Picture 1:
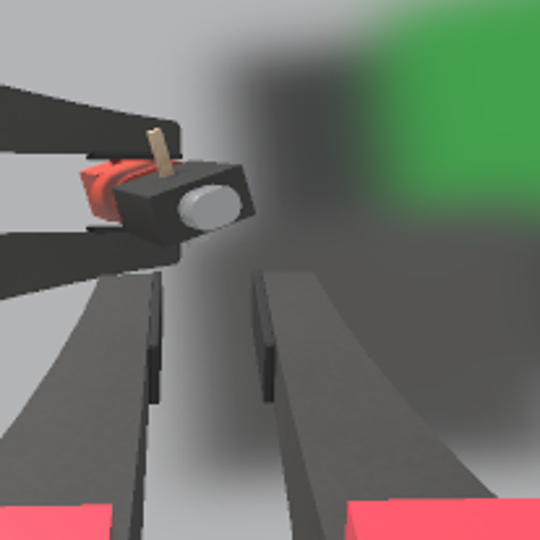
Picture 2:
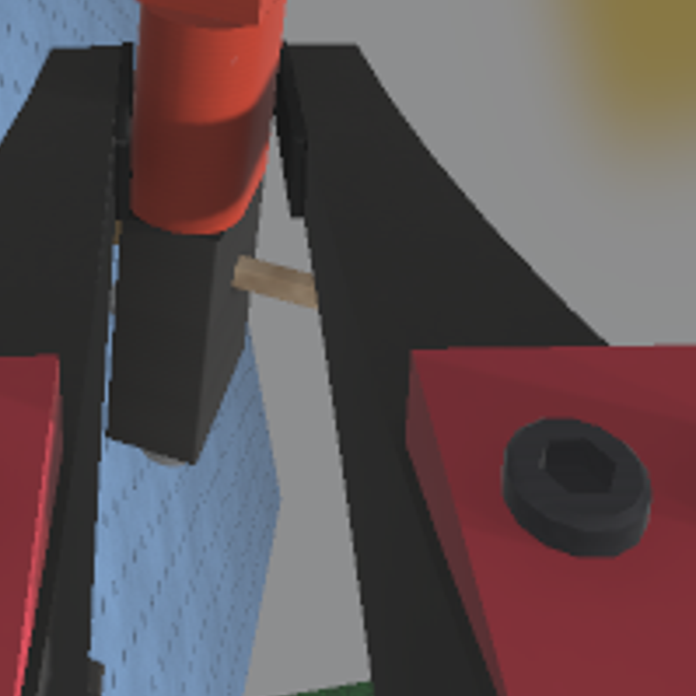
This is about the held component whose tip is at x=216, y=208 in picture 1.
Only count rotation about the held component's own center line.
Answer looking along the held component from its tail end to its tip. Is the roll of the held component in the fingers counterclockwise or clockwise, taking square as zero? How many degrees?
18.9° clockwise

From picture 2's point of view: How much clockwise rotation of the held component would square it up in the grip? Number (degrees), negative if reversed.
-18.9

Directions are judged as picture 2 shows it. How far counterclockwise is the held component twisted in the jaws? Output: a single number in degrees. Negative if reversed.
-18.9
